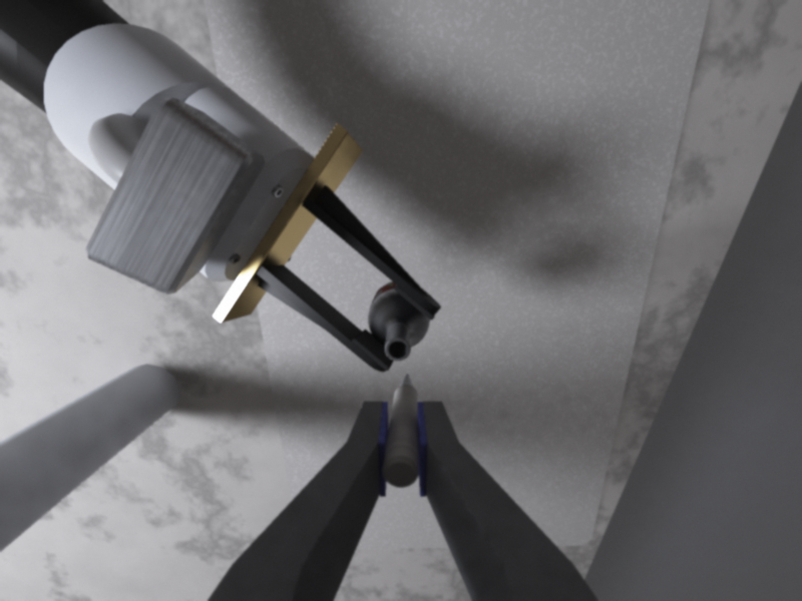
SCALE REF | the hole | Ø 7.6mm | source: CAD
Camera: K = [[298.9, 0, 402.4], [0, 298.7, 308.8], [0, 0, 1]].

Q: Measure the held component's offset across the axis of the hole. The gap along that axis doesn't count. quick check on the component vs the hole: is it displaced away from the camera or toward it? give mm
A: away from the camera, 10.4 mm
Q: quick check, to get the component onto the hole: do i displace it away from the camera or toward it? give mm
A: toward the camera, 10.4 mm
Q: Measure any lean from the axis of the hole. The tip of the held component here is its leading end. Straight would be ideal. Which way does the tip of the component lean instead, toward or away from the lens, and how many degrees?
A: Away from the lens, 7.3°
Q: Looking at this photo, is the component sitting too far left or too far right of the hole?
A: It's sitting too far right.
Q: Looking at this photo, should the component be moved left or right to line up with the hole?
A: It should be moved left.
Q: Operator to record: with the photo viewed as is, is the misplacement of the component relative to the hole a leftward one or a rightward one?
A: Rightward
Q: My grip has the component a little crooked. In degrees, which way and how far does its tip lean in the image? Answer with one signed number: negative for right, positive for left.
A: -2.5°
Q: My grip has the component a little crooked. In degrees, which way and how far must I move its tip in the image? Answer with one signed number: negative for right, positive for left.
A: 2.5°
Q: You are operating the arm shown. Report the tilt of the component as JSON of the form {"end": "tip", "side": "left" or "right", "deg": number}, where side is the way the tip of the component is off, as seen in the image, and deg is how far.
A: {"end": "tip", "side": "right", "deg": 2.5}
